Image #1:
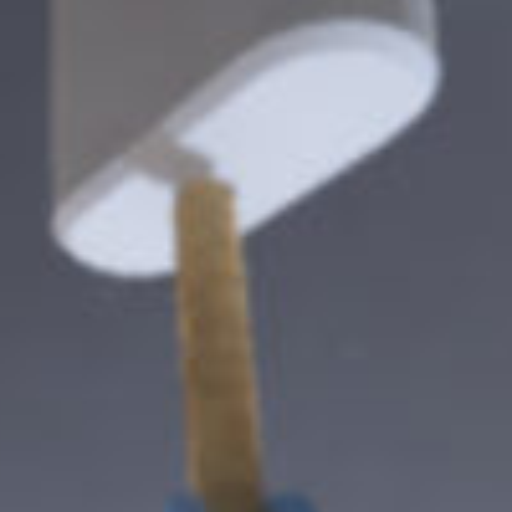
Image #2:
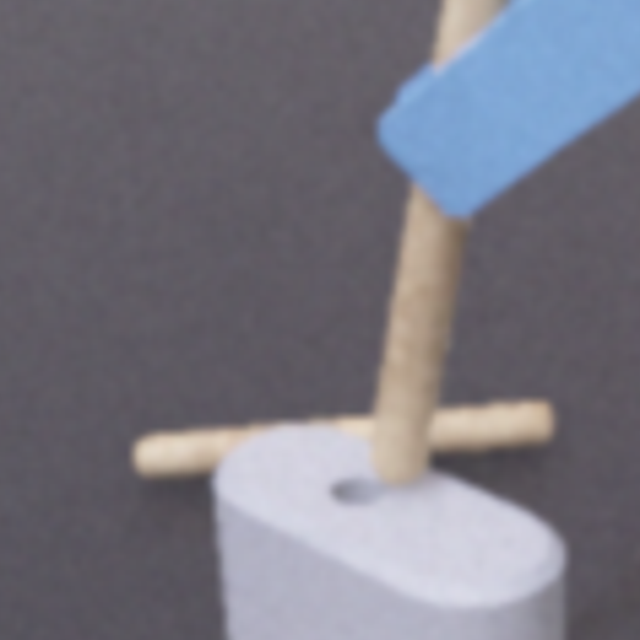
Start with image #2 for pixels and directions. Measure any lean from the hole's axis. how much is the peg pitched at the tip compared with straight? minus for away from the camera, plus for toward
-2.7°
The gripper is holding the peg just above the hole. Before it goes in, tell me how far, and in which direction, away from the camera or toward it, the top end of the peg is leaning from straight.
2.7 degrees, toward the camera
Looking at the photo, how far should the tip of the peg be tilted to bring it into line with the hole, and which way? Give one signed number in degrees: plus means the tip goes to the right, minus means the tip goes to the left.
9.8°
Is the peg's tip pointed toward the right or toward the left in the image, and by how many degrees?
Toward the left, 9.8°
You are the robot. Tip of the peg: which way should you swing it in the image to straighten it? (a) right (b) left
a
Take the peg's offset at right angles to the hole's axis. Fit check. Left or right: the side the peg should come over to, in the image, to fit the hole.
Left
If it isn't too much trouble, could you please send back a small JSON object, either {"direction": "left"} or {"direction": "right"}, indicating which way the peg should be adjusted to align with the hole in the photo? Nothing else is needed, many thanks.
{"direction": "left"}
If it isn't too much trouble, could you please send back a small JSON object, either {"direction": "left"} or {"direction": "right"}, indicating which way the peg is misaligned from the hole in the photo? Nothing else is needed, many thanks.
{"direction": "right"}
